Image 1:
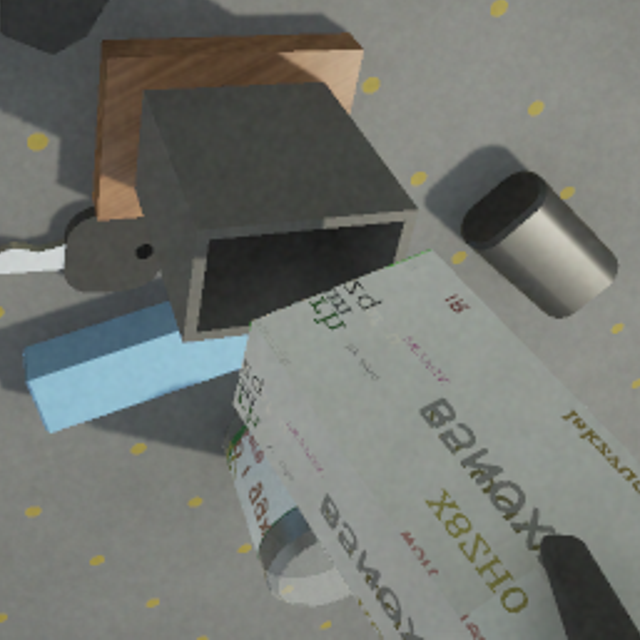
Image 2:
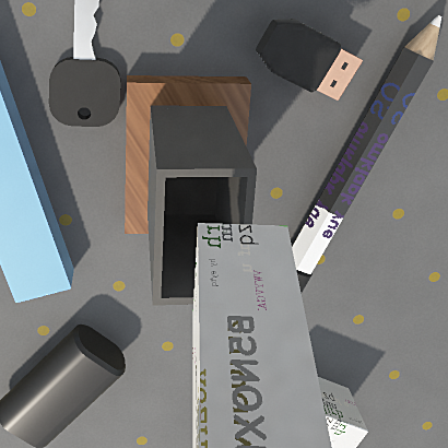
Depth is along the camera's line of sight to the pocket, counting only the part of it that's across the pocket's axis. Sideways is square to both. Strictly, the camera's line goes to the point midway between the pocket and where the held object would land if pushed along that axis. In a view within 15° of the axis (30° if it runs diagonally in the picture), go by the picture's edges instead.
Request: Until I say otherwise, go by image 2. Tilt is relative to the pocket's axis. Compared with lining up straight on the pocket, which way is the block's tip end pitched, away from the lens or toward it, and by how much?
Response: Toward the lens, 13°
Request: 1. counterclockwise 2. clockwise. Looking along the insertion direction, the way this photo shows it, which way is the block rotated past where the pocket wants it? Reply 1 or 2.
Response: 1
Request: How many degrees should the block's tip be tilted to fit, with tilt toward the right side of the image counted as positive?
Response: -9°
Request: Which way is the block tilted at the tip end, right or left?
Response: Right
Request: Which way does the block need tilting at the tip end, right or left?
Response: Left
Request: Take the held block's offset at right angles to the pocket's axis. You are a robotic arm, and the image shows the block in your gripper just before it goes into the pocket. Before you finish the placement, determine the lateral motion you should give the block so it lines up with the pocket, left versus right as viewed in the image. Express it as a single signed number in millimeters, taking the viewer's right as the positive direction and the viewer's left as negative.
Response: -5.2 mm
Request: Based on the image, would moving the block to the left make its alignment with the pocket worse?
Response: No
